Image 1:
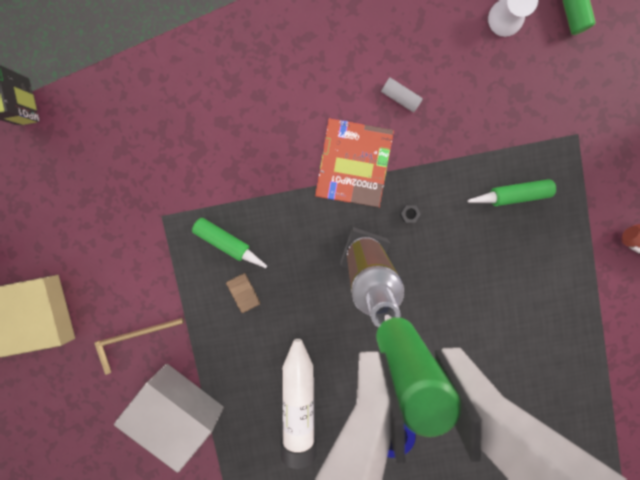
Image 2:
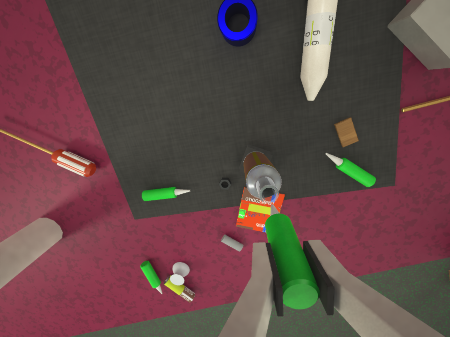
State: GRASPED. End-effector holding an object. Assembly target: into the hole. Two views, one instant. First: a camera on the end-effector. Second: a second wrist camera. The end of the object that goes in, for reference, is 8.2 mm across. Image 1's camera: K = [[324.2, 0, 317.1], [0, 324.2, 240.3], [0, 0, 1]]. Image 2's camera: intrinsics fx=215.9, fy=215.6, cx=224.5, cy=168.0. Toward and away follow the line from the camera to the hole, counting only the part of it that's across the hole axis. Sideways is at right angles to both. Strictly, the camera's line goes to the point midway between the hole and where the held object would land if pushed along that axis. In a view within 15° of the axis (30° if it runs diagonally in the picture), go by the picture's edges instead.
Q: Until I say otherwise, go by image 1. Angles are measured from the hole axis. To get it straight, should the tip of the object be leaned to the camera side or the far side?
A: Lean it 7° to the camera side.
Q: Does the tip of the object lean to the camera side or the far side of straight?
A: It leans to the far side, by 7°.
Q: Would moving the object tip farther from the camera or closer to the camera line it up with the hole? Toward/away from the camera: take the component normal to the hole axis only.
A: Farther
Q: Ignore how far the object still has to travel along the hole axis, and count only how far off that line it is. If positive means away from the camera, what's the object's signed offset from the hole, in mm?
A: -4 mm
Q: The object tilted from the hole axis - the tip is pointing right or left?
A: Left
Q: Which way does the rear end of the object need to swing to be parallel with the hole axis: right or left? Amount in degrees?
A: Left, 2°
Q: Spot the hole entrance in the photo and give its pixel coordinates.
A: (385, 315)
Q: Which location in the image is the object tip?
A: (387, 316)
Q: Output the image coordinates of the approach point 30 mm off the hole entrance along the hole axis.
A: (398, 354)
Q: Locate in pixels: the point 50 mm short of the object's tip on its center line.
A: (417, 382)
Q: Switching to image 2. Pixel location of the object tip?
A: (272, 205)
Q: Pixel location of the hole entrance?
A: (268, 194)
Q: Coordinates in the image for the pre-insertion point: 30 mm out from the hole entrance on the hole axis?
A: (277, 214)
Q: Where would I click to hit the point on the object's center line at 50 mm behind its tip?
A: (291, 269)
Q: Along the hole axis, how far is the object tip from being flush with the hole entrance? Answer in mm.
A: 9 mm
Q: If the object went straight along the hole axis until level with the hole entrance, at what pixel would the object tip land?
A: (270, 200)
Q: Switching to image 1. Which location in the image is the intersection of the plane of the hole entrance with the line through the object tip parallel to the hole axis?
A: (383, 307)
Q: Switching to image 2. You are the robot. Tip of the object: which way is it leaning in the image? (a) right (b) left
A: a
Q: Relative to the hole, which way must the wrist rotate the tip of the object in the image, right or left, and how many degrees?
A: Left, 3 degrees
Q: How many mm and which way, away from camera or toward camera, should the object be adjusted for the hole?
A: 4 mm toward the camera.
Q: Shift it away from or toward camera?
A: Toward
